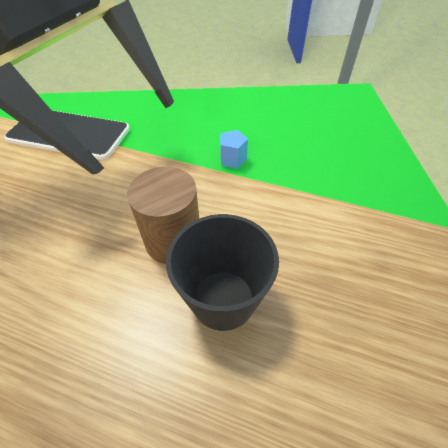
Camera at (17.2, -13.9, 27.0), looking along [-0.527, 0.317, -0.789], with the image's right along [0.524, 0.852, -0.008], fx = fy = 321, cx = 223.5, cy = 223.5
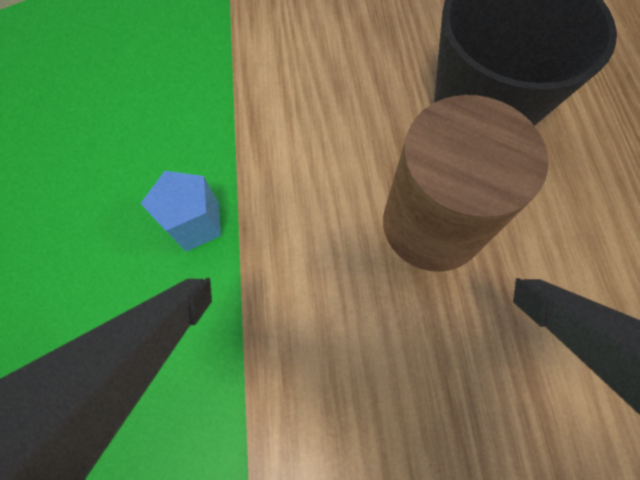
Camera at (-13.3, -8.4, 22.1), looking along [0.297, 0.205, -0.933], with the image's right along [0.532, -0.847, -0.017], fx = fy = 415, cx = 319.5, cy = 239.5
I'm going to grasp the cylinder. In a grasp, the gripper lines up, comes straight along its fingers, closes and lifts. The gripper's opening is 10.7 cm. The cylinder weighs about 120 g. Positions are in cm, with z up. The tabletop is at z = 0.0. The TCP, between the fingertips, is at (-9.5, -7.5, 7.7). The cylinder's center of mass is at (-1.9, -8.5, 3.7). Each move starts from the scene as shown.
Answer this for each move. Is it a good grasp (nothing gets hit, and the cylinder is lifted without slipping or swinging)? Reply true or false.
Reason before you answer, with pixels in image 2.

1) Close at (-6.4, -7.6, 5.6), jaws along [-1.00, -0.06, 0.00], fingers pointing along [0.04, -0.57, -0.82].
Open fingertips: (338, 357) and (444, 147)
Their height above the table: 5.6 cm
Way in: a finger hits the cylinder at (424, 110).
Answer: false

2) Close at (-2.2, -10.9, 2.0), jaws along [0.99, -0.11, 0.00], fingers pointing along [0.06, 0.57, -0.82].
Open fingertips: (424, 315) and (530, 163)
Their height above the table: 2.0 cm
Way in: clear.
The fingers overlap it by 1.5 cm from their tips.
They meet a corner or a slope.
That's too steep for friction to hold.
Answer: false
